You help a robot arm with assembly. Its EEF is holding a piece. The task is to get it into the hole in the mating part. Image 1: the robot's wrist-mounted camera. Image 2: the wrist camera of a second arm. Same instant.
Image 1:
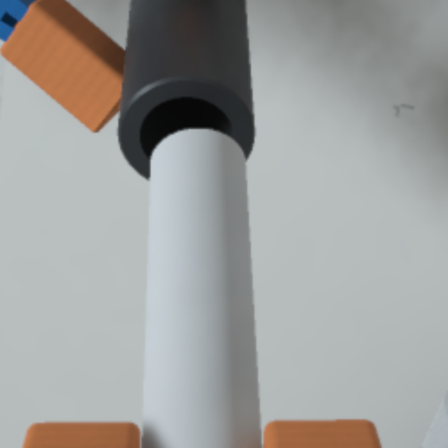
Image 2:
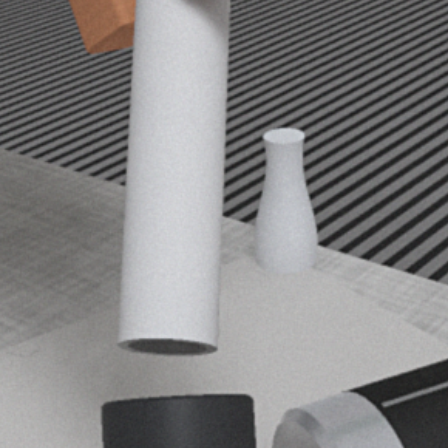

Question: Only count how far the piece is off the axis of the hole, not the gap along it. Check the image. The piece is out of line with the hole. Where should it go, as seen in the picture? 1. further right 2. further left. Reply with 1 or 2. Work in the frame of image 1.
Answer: 2
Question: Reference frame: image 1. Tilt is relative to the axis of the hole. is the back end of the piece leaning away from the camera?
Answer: yes
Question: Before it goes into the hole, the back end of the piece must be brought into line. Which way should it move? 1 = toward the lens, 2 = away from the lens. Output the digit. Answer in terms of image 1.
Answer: 1
